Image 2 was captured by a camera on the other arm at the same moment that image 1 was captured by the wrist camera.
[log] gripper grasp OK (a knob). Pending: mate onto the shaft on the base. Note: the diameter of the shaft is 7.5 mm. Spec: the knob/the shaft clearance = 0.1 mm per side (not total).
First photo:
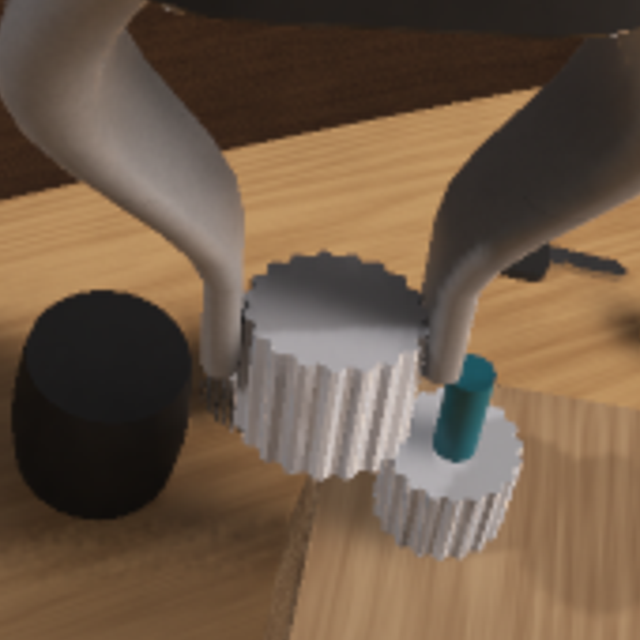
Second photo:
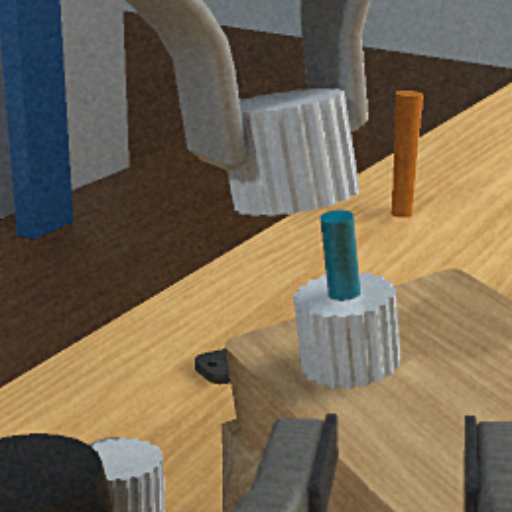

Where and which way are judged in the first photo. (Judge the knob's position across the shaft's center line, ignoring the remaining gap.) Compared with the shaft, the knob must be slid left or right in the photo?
Right
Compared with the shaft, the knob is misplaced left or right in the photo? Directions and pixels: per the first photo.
Left
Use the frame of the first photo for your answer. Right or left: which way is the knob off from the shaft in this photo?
It's off to the left.
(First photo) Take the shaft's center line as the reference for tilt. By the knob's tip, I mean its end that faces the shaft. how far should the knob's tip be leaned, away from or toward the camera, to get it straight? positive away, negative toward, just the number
+10°
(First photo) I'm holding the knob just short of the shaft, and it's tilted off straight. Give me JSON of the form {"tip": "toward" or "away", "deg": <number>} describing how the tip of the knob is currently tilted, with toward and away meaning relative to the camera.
{"tip": "toward", "deg": 10}
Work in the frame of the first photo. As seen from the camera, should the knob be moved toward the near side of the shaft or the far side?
far
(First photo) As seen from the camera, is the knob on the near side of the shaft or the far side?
near
